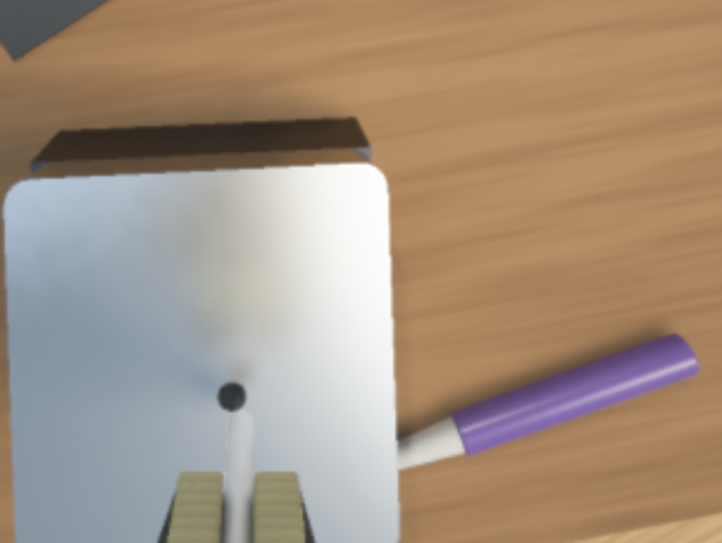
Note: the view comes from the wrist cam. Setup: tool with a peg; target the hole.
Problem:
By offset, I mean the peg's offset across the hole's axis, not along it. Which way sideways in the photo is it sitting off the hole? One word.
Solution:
right
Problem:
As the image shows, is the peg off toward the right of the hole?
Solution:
Yes
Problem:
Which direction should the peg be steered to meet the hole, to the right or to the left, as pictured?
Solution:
It should be steered to the left.
